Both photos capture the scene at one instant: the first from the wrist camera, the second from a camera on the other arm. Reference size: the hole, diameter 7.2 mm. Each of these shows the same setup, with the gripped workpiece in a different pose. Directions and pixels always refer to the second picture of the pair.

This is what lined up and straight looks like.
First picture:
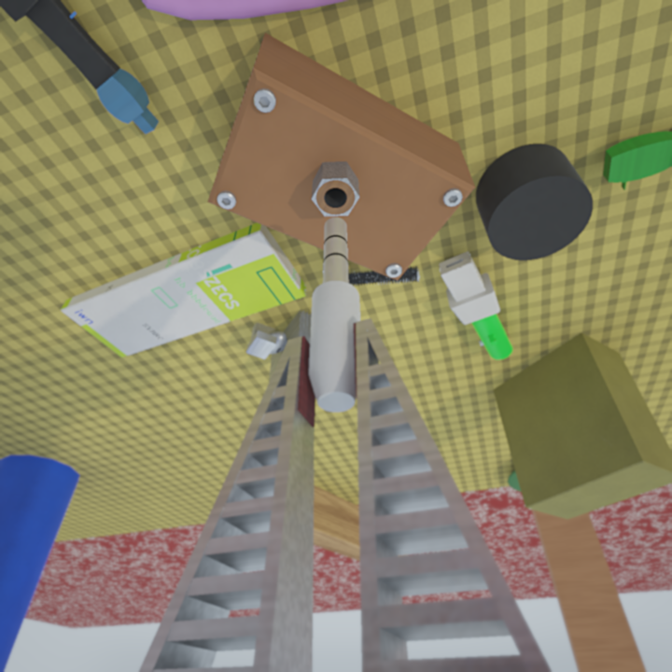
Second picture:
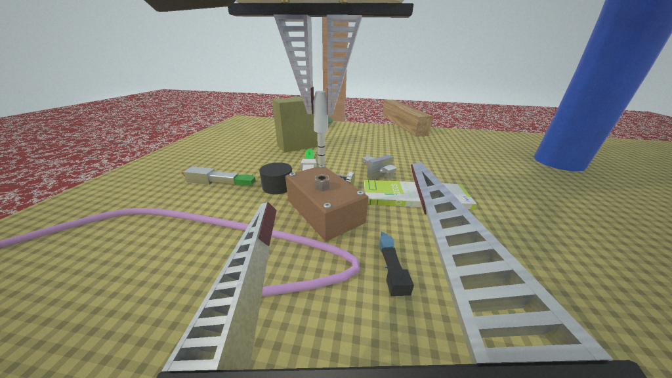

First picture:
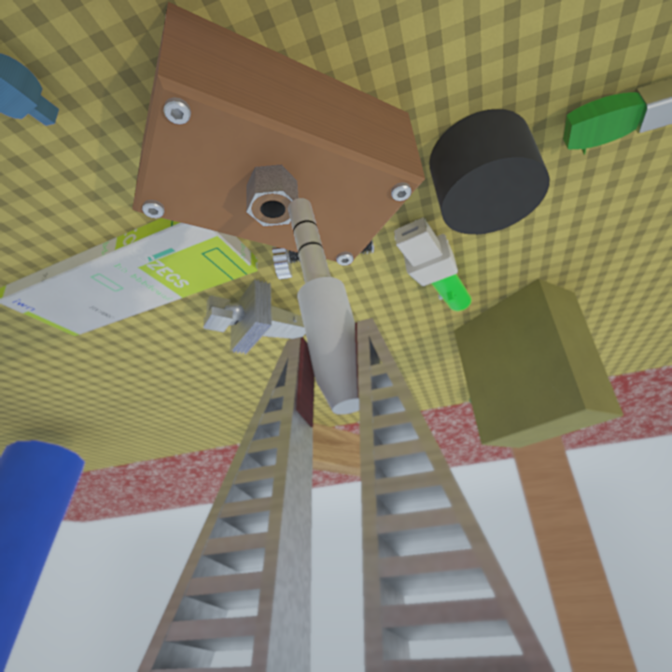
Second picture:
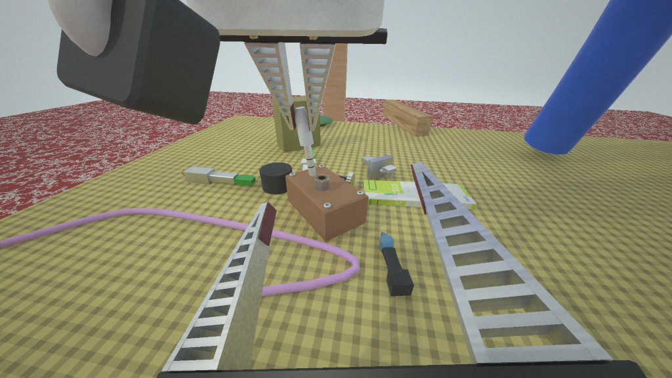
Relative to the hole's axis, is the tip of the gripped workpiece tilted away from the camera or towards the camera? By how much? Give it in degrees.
towards, 1 degree
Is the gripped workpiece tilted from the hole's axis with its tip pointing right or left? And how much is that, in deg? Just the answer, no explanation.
right, 8 degrees
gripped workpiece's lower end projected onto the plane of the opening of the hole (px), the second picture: (313, 177)
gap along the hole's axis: 2.2 mm

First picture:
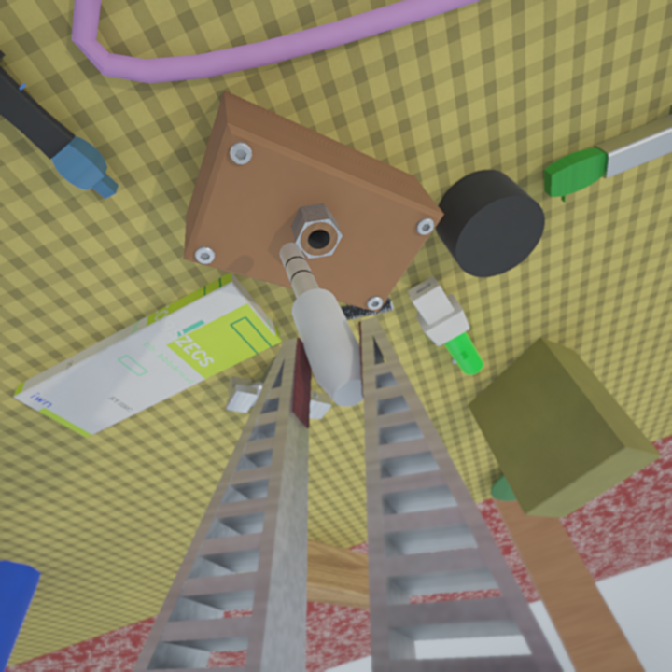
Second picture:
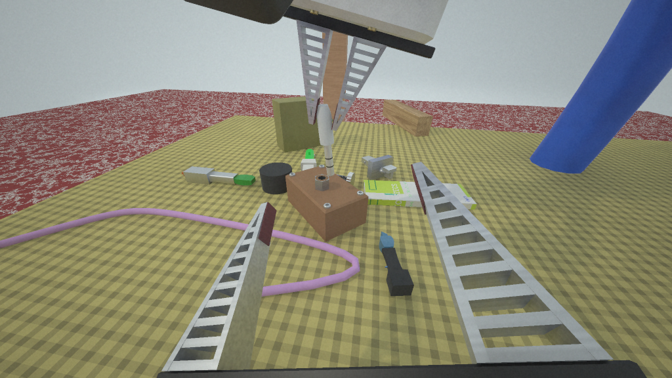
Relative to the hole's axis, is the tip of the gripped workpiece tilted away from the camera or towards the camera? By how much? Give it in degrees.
away, 1 degree
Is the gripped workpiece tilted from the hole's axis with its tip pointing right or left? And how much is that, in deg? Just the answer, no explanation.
right, 6 degrees
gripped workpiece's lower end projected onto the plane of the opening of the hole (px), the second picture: (330, 180)
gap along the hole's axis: 5.9 mm

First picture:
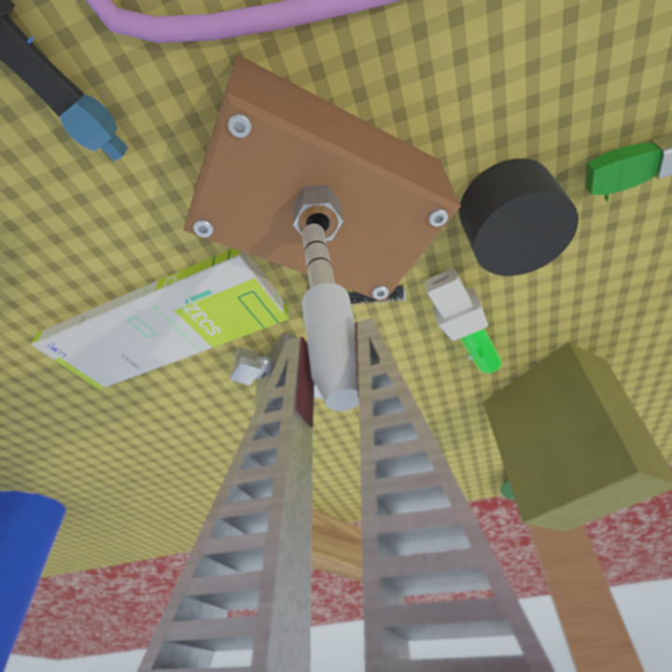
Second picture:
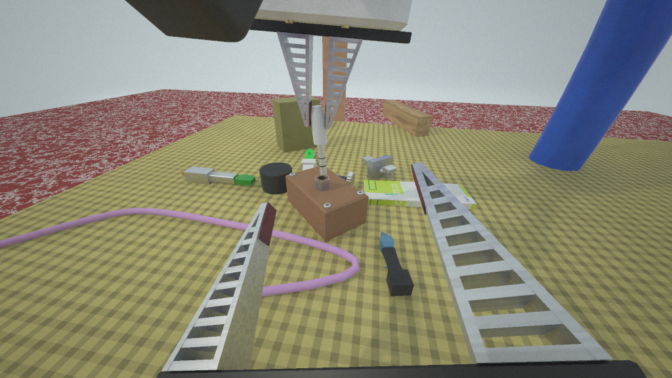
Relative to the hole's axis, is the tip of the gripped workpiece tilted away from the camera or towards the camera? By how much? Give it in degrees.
towards, 1 degree
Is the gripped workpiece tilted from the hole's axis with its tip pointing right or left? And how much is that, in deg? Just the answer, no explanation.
right, 5 degrees
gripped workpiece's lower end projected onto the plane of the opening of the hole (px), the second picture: (323, 178)
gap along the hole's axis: 3.4 mm

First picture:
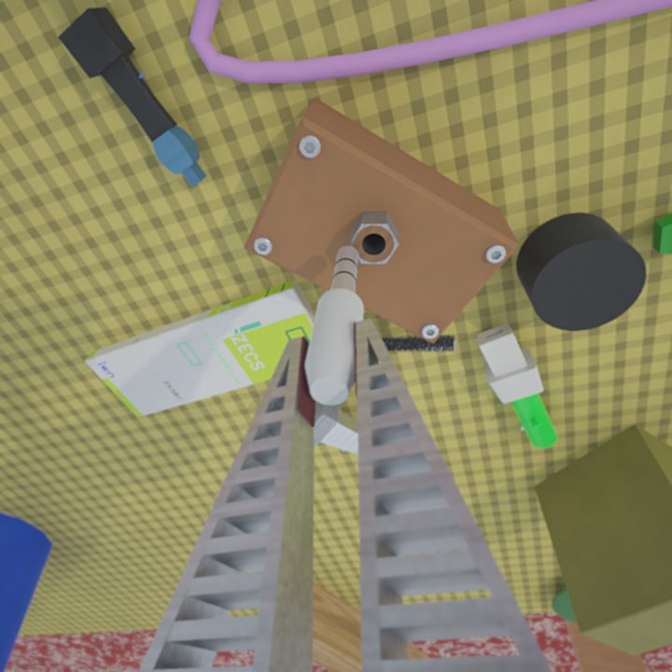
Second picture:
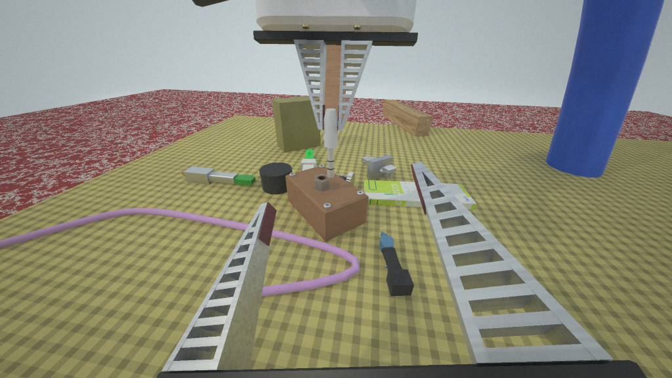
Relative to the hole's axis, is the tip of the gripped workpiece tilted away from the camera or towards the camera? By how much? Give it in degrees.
0 degrees
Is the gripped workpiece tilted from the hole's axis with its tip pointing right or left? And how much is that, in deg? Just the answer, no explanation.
0 degrees
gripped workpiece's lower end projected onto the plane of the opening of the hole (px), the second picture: (330, 178)
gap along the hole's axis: 1.3 mm
